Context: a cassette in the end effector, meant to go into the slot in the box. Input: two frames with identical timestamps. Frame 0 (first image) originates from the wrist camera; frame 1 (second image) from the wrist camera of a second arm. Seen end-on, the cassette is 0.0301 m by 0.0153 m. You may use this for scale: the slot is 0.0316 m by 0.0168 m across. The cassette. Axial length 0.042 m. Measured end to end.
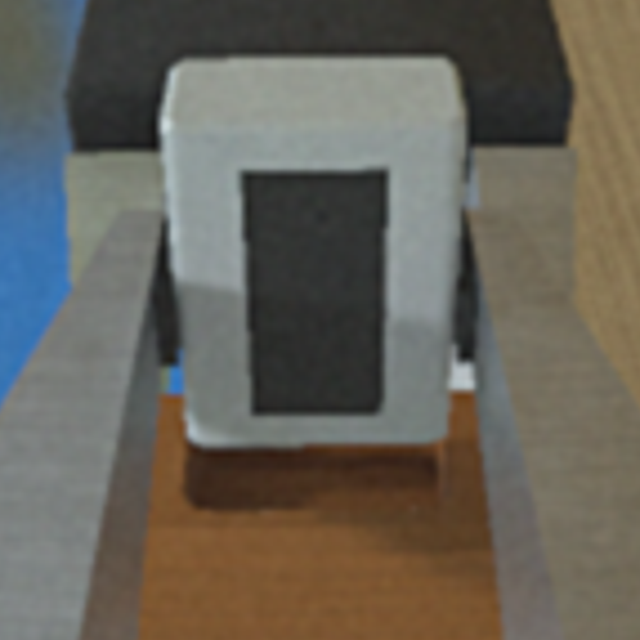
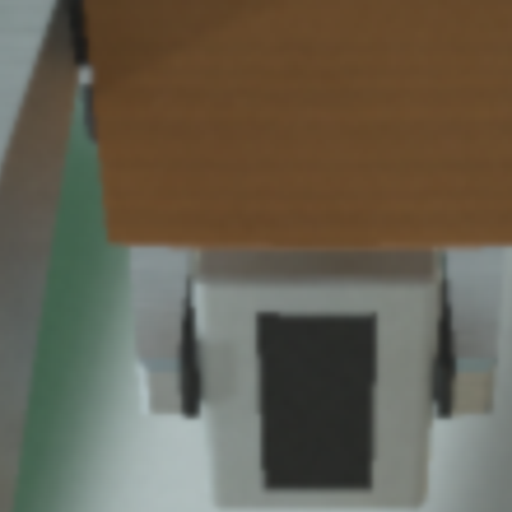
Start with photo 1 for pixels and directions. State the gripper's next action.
It's lined up and straight, so guide it straight in.
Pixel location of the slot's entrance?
(318, 458)
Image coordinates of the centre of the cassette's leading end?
(317, 404)
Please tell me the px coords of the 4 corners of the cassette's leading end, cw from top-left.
(200, 368), (433, 365), (442, 441), (193, 444)
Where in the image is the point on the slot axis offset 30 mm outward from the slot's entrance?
(315, 259)
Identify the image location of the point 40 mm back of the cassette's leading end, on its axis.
(313, 108)
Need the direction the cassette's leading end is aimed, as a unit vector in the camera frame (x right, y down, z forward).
[0.01, 0.84, 0.55]
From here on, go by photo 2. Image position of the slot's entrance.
(316, 184)
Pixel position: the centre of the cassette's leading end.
(316, 242)
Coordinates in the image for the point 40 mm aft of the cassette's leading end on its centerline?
(317, 463)
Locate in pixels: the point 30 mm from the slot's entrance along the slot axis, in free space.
(317, 367)
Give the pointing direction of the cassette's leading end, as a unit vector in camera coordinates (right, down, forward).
[0.00, -0.91, -0.41]
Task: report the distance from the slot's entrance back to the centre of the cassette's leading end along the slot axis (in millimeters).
8.9 mm
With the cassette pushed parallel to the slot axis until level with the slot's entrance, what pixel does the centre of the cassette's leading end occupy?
(316, 184)
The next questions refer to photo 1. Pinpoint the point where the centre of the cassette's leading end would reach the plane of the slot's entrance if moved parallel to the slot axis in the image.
(318, 458)
